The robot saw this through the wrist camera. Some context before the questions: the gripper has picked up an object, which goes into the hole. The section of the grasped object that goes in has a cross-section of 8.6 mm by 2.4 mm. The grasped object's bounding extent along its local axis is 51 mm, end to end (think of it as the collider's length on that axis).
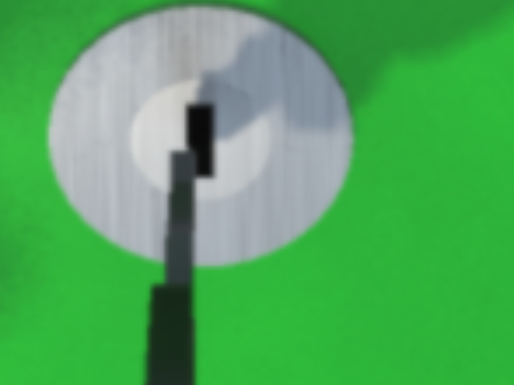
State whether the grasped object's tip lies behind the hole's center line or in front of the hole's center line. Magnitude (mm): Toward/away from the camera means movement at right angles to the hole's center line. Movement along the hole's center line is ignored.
1.6 mm in front
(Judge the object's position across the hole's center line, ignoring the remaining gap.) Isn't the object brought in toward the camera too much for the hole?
Yes
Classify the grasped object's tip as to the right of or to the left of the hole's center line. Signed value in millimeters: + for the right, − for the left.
-1.7
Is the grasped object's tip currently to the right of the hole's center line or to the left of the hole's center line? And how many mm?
1.7 mm left
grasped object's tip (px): x=183, y=166
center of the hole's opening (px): x=200, y=140
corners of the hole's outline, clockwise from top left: x=185, y=102, x=215, y=102, x=215, y=178, x=186, y=178
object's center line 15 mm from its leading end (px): x=179, y=262
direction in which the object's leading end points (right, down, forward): [0.01, -0.35, 0.94]
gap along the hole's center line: 7.0 mm
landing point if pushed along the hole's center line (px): x=184, y=126
